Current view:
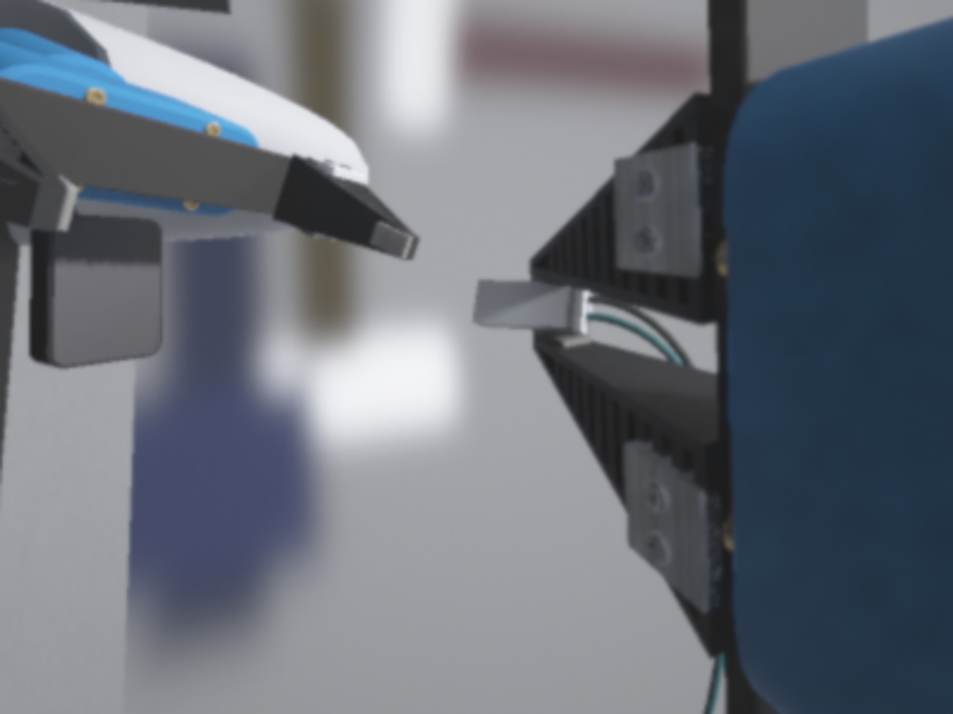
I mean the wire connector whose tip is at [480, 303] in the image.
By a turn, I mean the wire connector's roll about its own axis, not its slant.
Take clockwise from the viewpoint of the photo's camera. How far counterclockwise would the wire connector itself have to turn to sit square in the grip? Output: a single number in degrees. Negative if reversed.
24
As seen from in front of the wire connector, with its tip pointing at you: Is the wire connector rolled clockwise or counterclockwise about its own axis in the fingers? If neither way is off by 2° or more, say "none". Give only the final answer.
counterclockwise
